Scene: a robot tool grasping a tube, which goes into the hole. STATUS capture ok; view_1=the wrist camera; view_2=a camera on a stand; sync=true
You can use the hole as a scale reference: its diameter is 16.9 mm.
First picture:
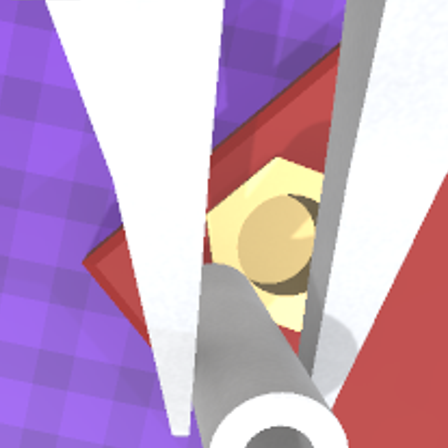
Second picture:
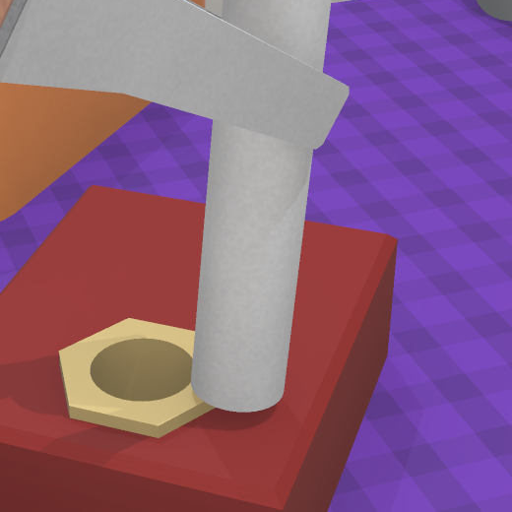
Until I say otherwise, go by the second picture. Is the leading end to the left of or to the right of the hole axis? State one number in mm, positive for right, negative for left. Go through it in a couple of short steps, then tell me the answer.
Leading end at [237, 385], hole at [142, 368]
Gap along the axis ≈ 0.8 mm
Pushed straight in, it lands at [237, 389]
Its miss has a component of 94.4 px right
Scale that way ≈ 6.34 px/mm
Offset = 94.4 / 6.34 = 14.9 mm
Answer: 14.9
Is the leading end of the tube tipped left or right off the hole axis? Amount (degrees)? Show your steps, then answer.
Leading end at [237, 385]
50 mm back along its center line: [268, 84]
If it were straight, that would be at [243, 92]
The difference has a component of 25.9 px right
At about 7.28 px/mm, that's 25.9 / 7.28 = 3.6 mm
Its back end leans asin(3.6 / 50) = 4° that way, so its leading end points left
Answer: 4° left
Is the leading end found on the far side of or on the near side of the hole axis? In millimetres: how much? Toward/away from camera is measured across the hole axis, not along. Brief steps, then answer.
Leading end at [237, 385], hole at [142, 368]
Gap along the axis ≈ 0.8 mm
Pushed straight in, it lands at [237, 389]
Its miss has a component of 20.2 px to the near side
Scale that way ≈ 3.82 px/mm
Offset = 20.2 / 3.82 = 5.3 mm
Answer: 5.3 mm to the near side
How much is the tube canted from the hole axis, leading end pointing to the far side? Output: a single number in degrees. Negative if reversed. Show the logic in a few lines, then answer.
Leading end at [237, 385]
50 mm back along its center line: [268, 84]
If it were straight, that would be at [243, 92]
The difference has a component of 9.7 px to the far side
At about 3.09 px/mm, that's 9.7 / 3.09 = 3.1 mm
Its back end leans asin(3.1 / 50) = 4° that way, so its leading end points to the near side
Answer: -4
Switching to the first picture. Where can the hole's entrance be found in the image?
[288, 245]
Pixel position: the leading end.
[213, 305]
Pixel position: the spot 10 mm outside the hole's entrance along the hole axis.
[296, 249]
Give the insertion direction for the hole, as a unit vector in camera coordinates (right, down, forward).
[0.07, -0.25, 0.97]
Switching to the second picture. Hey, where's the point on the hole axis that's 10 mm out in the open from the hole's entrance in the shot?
[141, 317]
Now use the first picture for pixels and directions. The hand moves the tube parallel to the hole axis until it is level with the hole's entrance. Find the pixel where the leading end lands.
[212, 305]
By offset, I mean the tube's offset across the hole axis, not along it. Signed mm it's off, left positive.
12.2 mm
